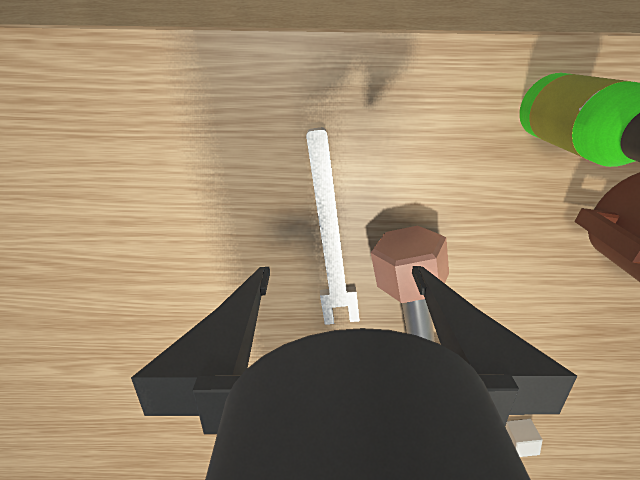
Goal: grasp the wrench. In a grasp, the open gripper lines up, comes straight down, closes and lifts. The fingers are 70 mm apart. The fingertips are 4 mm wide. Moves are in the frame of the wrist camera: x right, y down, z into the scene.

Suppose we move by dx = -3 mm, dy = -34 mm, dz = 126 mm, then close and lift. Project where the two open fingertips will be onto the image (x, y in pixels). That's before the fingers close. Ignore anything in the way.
(287, 216) and (371, 216)

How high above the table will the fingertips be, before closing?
3 mm

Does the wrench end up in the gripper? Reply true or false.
true
